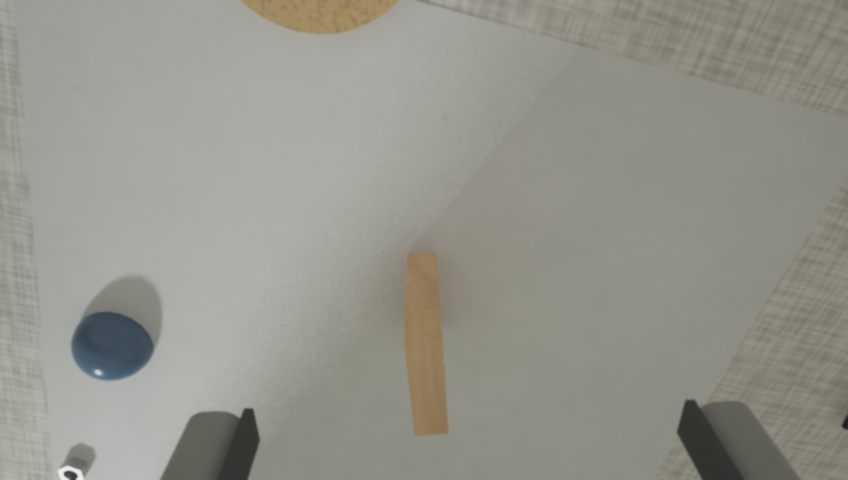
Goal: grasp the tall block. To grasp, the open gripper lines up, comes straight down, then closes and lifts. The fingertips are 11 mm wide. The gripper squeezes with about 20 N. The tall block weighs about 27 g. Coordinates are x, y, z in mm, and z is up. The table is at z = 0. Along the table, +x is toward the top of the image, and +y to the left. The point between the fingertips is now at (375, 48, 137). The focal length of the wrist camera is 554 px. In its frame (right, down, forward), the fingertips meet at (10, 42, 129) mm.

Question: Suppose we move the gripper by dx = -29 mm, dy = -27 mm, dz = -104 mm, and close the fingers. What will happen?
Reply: A finger catches its edge, and pushes it aside.

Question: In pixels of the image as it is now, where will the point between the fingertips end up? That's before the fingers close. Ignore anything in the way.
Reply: (511, 284)
